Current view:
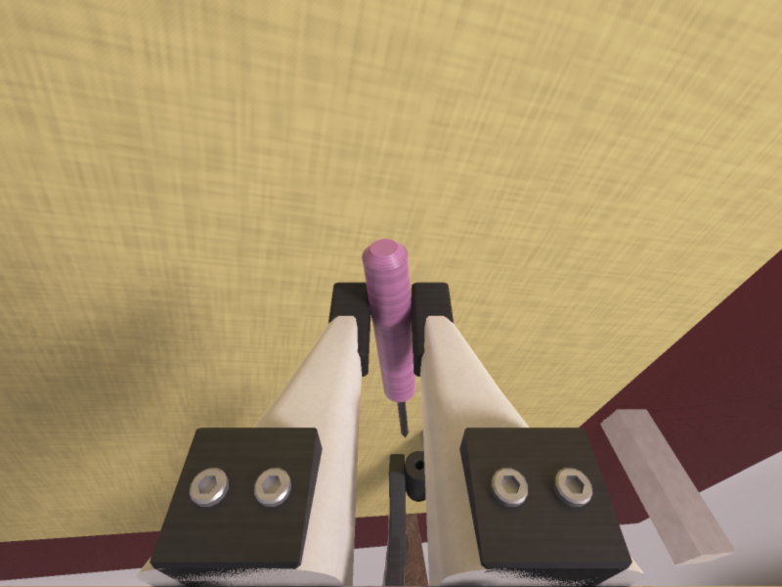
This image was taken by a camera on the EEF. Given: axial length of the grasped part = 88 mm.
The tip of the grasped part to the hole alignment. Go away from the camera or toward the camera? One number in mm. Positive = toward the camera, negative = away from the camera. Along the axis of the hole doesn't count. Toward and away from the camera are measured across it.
1

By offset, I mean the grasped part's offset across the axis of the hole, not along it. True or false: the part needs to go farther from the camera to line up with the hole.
False

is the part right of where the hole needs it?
no

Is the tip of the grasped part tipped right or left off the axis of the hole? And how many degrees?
right, 3 deg
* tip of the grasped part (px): [405, 437]
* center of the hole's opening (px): [419, 464]
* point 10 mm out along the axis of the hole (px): [419, 454]
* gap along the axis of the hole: 21 mm
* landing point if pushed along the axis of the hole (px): [405, 461]
